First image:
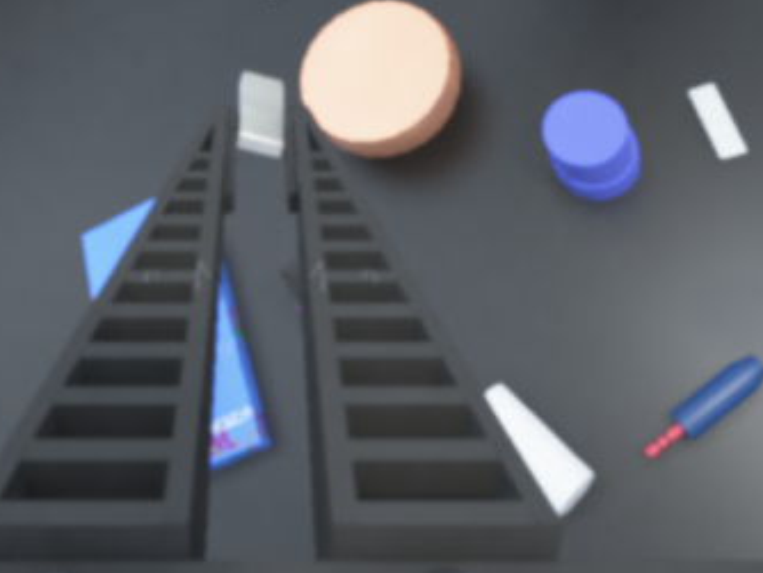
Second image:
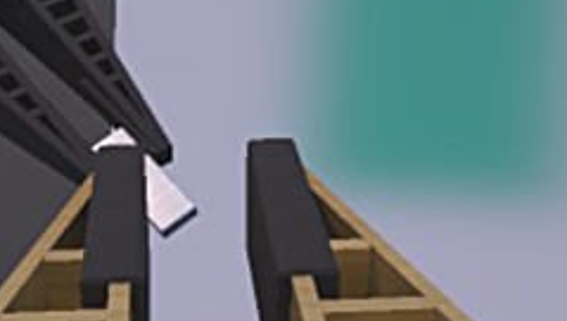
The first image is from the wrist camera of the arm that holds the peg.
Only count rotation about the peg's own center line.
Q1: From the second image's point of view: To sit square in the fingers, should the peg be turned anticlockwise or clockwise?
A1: clockwise

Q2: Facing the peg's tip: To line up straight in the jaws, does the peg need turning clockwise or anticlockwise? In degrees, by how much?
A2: clockwise, 15 degrees

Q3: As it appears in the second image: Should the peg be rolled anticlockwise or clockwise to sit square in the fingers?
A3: clockwise

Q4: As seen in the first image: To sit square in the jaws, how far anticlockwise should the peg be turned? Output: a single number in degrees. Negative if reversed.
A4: 15
